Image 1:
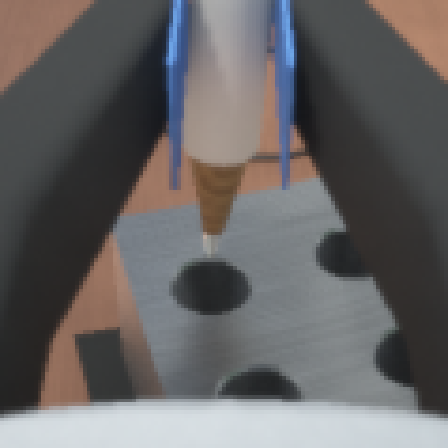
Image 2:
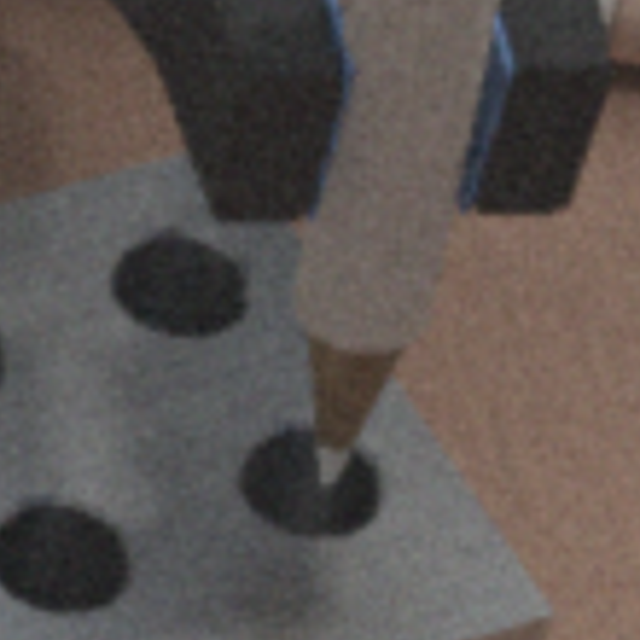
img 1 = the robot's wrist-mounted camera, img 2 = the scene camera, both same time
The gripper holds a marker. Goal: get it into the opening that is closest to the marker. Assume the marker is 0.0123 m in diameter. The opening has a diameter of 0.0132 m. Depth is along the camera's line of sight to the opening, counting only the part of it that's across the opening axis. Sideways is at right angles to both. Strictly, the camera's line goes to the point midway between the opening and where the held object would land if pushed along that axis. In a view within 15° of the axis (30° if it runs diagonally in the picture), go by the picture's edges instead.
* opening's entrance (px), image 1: (211, 285)
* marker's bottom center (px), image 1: (211, 254)
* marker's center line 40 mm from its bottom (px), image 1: (226, 68)
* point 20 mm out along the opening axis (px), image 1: (210, 202)
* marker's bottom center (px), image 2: (327, 481)
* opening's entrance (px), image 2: (311, 480)
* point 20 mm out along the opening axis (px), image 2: (351, 343)
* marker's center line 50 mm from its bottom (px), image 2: (398, 120)
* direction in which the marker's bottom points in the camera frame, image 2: [0.07, 0.62, 0.78]
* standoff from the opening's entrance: 0.0042 m
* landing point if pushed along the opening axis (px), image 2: (319, 508)
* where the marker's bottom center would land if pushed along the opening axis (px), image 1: (211, 270)

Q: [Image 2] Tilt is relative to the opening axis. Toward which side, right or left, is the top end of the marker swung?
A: left

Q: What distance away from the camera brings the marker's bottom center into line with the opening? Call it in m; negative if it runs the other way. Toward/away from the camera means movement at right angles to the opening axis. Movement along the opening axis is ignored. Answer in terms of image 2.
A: 0.0032
